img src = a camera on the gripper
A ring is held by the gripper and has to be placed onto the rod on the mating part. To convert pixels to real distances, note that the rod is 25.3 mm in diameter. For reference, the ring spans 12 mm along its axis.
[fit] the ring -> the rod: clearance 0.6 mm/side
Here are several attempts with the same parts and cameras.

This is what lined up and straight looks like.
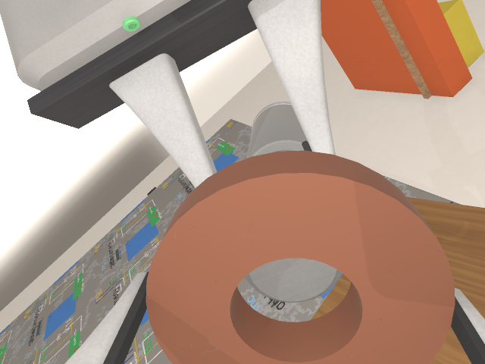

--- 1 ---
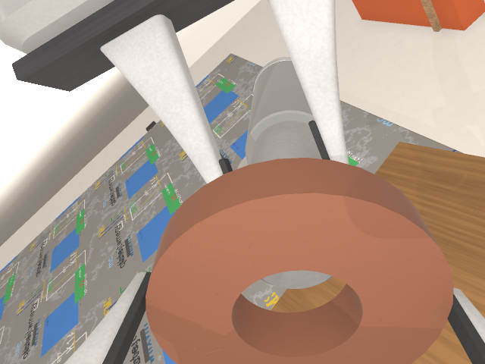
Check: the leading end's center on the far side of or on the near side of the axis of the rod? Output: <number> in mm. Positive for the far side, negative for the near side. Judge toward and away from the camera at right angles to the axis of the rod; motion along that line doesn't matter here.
1.8
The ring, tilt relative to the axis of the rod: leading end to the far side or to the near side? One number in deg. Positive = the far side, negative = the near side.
0
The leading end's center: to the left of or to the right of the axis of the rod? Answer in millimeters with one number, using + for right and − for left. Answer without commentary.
-0.9

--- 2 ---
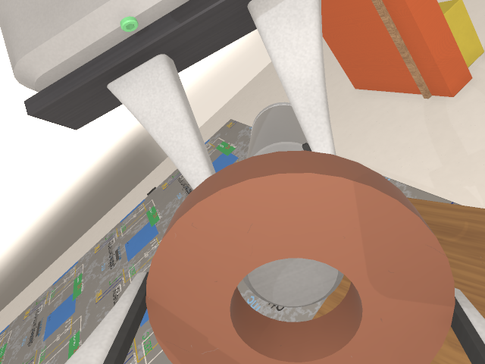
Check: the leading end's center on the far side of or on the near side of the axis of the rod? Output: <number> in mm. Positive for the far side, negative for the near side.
0.0
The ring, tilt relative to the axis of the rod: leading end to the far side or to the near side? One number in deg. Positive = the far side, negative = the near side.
0
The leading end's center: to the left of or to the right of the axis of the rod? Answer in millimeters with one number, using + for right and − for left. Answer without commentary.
0.0

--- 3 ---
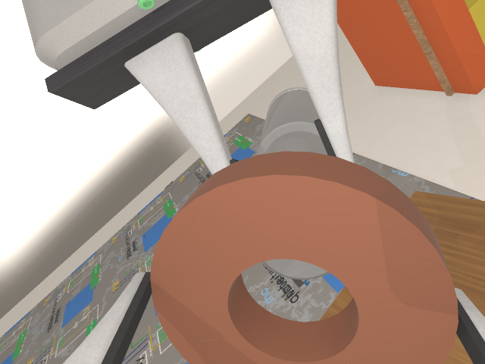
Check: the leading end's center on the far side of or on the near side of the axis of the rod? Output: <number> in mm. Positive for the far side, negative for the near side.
5.4
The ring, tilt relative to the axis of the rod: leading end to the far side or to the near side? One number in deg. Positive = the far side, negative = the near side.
-1
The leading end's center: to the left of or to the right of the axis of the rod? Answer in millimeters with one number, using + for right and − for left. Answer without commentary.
-1.0

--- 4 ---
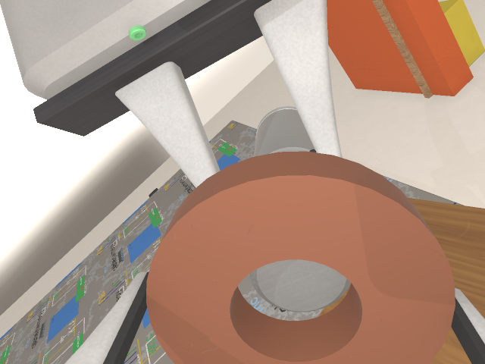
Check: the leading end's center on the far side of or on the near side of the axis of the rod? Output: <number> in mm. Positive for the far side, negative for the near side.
-2.4
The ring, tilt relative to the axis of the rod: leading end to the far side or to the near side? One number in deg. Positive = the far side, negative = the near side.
-1
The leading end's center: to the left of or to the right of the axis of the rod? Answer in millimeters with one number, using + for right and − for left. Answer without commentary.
-1.9

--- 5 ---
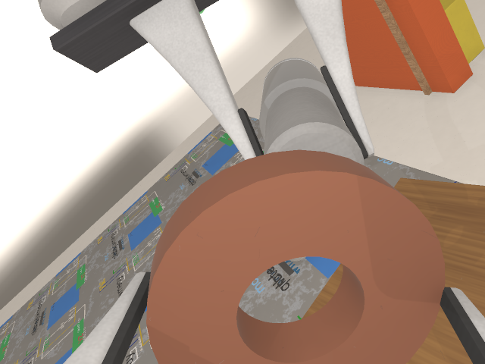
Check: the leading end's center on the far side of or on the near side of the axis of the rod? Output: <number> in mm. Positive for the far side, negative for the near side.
17.6
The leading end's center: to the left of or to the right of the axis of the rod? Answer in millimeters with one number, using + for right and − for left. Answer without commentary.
-9.2

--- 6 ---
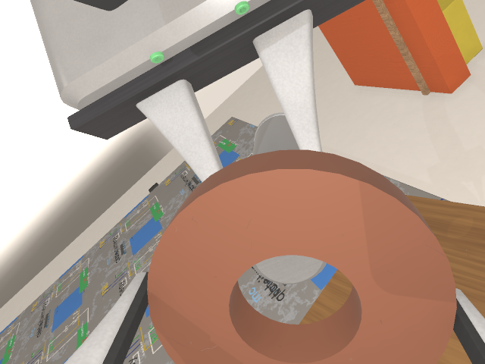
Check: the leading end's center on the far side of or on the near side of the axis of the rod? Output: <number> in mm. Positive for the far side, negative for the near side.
-12.3
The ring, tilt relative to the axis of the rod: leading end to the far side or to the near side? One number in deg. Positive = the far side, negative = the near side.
3
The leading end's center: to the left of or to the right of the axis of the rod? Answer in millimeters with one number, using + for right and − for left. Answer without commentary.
1.1
